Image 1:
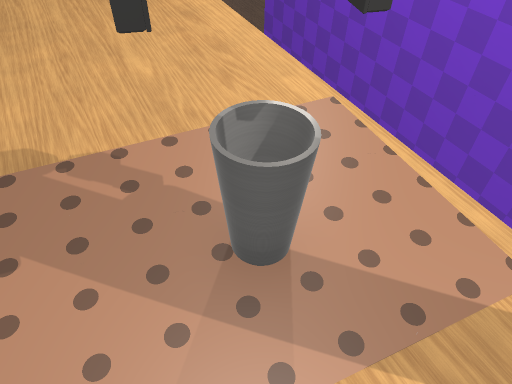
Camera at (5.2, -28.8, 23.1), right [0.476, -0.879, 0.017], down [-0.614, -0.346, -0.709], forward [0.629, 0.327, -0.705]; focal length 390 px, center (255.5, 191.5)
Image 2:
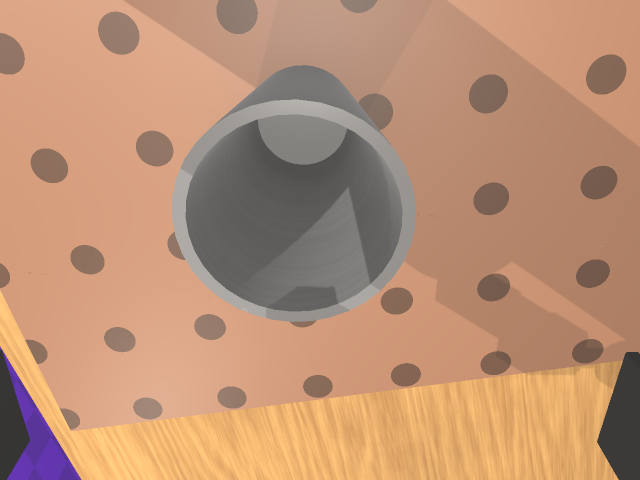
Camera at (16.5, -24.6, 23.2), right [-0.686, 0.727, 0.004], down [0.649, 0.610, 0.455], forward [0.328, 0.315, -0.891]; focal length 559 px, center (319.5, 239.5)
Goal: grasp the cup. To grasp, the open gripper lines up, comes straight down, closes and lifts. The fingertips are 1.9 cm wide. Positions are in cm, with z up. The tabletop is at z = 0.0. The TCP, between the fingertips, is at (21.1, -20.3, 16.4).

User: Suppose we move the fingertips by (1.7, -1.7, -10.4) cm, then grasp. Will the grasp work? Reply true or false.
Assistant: false

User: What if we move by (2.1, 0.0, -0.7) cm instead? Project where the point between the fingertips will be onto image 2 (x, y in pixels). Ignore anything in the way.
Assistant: (235, 435)

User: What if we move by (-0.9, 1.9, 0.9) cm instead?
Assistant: (448, 470)
